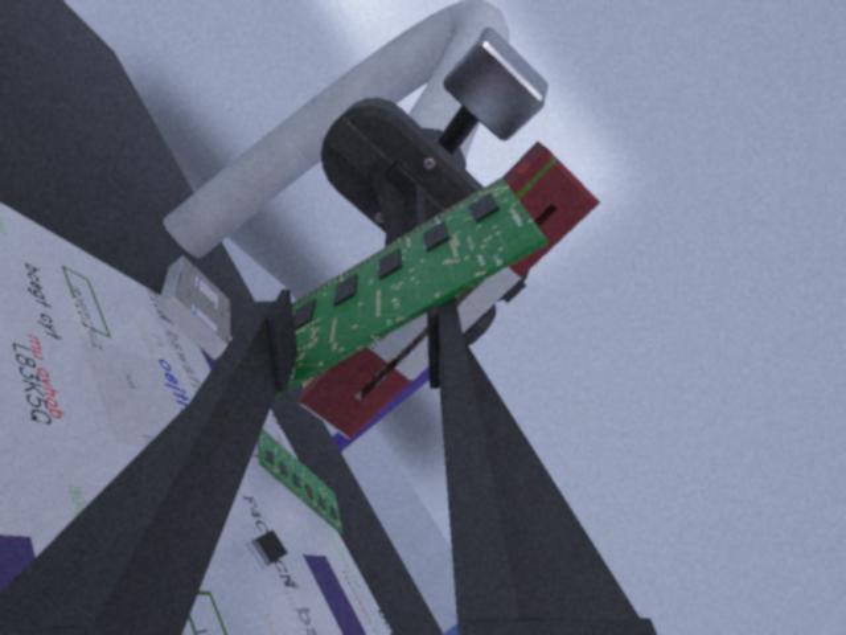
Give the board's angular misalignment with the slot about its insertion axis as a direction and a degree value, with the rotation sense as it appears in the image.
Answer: clockwise 16 deg

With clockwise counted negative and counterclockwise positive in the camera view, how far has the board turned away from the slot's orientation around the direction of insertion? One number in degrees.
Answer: -16°

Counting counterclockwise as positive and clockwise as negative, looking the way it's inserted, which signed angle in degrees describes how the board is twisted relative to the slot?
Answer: -16°

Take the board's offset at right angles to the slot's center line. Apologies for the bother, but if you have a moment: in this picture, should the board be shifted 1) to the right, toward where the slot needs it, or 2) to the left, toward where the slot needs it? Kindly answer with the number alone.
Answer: 1

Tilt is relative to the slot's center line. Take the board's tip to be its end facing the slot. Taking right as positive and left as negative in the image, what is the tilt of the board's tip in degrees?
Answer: -2°

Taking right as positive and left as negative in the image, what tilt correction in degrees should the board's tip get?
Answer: 2°

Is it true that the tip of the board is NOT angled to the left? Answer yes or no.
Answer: no

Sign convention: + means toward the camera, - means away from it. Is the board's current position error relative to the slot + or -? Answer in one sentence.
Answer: The error is +.

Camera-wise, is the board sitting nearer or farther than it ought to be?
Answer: nearer

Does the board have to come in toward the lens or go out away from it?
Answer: out

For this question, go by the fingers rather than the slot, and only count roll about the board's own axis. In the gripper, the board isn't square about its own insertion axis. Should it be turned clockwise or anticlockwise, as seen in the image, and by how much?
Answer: clockwise, 30°

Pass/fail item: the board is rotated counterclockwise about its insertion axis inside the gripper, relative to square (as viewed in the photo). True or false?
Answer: True

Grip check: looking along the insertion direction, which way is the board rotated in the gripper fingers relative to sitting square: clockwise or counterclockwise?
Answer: Counterclockwise

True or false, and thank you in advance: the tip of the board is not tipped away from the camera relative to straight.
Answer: True

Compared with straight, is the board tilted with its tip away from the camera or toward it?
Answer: It's tilted with its tip toward the camera.

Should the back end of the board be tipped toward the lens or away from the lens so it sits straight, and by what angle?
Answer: Toward the lens, 2°
